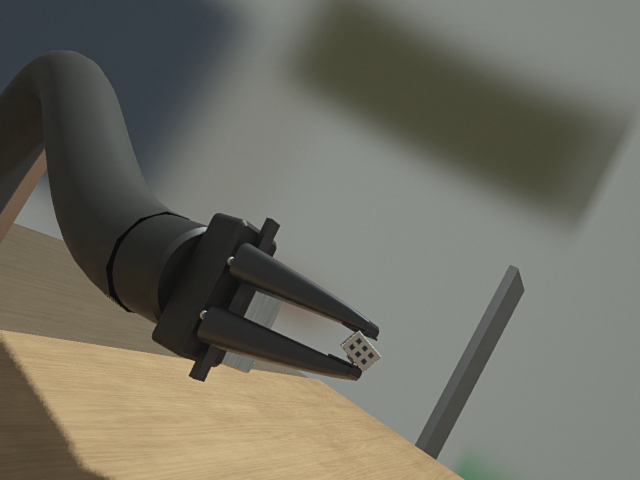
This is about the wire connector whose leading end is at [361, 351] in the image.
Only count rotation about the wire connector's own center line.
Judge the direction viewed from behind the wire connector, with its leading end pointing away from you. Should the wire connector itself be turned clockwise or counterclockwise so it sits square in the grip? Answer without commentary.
Clockwise
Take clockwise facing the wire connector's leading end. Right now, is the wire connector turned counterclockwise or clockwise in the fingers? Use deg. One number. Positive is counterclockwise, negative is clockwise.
-25.8
